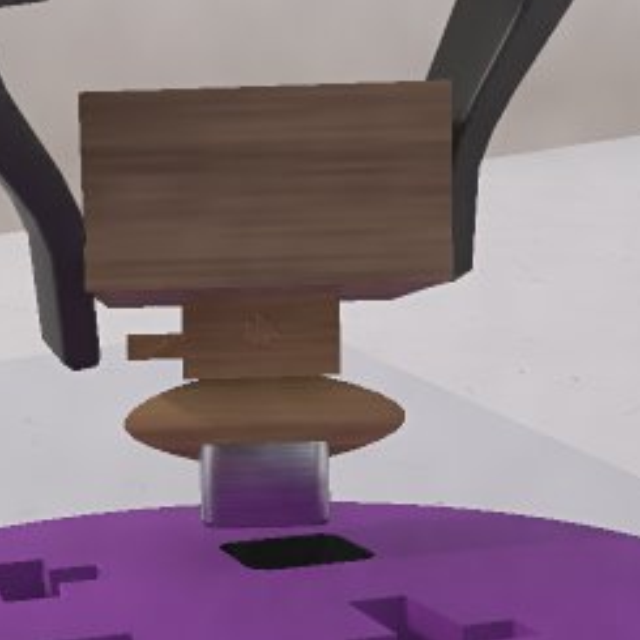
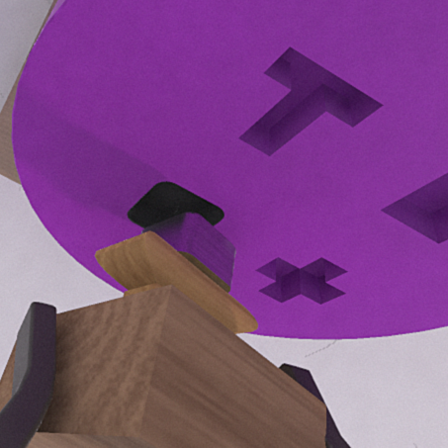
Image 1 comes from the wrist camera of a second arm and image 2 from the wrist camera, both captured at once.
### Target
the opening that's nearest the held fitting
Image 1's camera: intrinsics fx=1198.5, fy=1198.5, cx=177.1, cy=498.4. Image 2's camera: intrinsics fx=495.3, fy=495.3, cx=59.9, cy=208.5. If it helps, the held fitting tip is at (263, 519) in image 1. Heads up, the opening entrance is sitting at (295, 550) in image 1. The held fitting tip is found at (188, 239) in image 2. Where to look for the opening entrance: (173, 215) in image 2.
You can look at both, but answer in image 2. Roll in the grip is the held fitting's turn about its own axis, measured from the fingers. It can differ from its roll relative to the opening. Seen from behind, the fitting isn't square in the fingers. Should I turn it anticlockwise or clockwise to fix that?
anticlockwise

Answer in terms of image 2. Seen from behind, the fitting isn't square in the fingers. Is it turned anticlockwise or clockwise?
clockwise

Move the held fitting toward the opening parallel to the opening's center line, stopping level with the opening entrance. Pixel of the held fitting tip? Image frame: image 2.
(190, 223)

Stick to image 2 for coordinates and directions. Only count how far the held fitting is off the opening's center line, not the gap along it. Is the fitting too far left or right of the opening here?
right

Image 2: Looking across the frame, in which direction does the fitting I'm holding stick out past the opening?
To the right.

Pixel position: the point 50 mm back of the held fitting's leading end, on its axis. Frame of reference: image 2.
(148, 427)

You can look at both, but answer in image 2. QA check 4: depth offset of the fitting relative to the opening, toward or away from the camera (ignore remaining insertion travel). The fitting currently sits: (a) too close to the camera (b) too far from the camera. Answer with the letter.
b

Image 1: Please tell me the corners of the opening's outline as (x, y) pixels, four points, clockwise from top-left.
(215, 544), (330, 532), (381, 557), (254, 571)

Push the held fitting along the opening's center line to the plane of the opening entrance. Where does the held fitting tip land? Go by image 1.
(264, 554)

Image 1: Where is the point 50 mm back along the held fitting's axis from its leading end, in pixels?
(256, 195)

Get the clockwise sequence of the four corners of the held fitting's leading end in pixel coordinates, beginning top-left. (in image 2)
(139, 229), (193, 208), (238, 249), (183, 265)

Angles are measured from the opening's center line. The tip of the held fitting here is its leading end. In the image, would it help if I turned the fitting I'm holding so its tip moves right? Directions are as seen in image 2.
No

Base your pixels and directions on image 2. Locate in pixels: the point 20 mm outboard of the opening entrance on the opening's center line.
(164, 275)

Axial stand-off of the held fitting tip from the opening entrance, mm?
5.5 mm

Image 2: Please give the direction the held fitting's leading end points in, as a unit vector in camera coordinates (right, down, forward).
[0.31, -0.76, 0.57]

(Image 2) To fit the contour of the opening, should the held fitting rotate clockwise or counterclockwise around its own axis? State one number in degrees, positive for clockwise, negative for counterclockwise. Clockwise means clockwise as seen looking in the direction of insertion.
-15

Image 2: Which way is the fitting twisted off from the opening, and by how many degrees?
Clockwise, 15°

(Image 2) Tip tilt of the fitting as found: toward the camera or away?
As found, the tip is tilted 2° toward the camera.

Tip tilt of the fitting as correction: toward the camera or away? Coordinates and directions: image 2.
As correction, the tip should be tilted 2° away from the camera.

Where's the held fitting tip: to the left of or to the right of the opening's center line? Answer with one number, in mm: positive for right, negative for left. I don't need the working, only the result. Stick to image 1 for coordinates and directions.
-4.9

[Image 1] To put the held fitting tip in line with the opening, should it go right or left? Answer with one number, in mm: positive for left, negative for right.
-4.9
